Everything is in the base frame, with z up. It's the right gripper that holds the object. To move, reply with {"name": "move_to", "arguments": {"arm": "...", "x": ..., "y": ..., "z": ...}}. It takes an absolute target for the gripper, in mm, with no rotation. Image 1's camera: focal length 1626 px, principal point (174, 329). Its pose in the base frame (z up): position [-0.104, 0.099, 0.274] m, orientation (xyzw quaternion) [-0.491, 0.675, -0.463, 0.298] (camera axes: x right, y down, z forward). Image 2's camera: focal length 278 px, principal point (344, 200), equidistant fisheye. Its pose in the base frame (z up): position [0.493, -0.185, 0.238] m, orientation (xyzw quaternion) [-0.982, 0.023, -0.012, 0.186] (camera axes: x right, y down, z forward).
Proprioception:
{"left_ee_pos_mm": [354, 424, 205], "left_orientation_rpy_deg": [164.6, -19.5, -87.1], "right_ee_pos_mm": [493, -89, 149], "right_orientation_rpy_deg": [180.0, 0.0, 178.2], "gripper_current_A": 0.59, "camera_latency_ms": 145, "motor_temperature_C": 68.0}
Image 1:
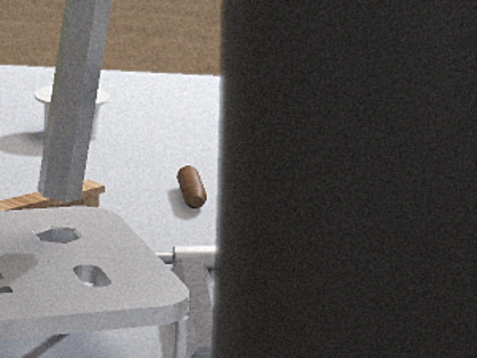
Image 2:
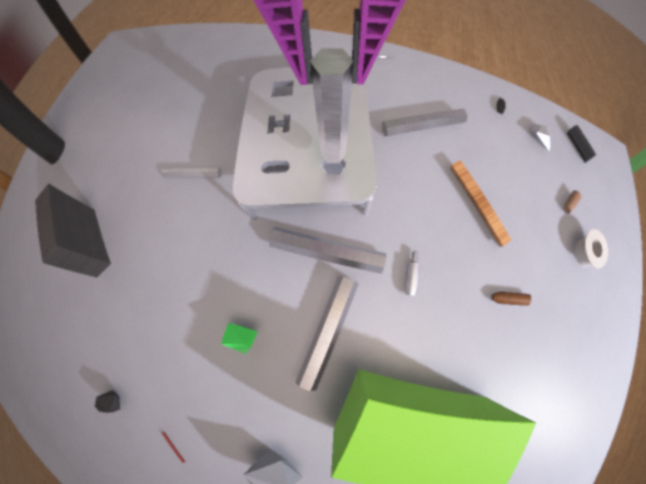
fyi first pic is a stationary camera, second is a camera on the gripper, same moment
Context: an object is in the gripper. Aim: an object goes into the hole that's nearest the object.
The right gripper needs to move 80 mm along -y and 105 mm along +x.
{"name": "move_to", "arguments": {"arm": "right", "x": 598, "y": -169, "z": 149}}
